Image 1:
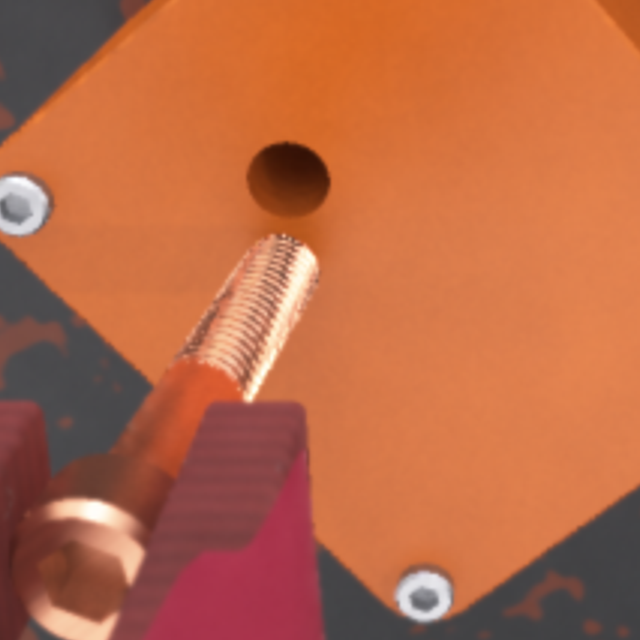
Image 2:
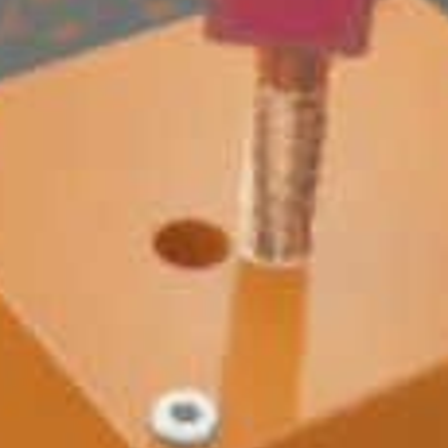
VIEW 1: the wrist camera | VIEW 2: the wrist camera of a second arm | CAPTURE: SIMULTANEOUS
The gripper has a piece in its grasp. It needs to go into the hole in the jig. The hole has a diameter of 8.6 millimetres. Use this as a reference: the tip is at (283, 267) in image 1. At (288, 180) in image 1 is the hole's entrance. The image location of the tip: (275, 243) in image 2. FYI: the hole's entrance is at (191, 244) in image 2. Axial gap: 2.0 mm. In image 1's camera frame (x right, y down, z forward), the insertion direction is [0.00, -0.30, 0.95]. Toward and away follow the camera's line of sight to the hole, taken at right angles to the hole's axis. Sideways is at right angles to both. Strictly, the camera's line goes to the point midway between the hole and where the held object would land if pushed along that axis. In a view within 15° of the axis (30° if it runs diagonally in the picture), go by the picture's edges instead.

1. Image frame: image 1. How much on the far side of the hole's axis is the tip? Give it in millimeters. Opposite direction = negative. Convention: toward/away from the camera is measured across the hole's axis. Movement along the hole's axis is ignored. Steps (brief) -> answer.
Image 1: tip at (283, 267), hole at (288, 180)
Image 2: tip at (275, 243), hole at (191, 244)
Let g be the gap along the axis, d the offset away from image 1's camera, and s the offset to the right in image 1
s ≈ 3.0 mm
In image 1 it looks 8.4 mm out along the axis: 0.43 g + 0.9 d - 0.02 s = 8.4
In image 2 it looks 0.8 mm out along the axis: 0.76 g - 0.3 d + 0.57 s = 0.8
Solving: g = 2.1 mm, d = 8.4 mm
Answer: +8.4

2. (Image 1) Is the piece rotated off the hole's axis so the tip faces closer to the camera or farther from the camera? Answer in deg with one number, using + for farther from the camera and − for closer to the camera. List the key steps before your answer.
If it were straight, the piece would be seen about 29° from end-on
It's seen about 32° from end-on
Its back end leans 32 - 29 = 3° farther from the camera, so its tip points closer to the camera
Answer: -3
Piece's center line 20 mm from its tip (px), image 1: (218, 370)
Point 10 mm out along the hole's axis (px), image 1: (269, 222)
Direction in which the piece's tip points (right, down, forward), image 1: [0.10, -0.30, 0.95]
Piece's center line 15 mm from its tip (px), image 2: (286, 141)
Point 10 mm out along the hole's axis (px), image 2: (196, 171)
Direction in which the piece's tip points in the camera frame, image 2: [-0.01, 0.72, 0.69]
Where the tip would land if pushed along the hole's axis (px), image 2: (274, 257)
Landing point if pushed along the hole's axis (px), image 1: (286, 258)

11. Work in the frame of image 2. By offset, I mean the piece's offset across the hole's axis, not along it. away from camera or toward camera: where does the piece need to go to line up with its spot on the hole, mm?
away from camera, 1.0 mm
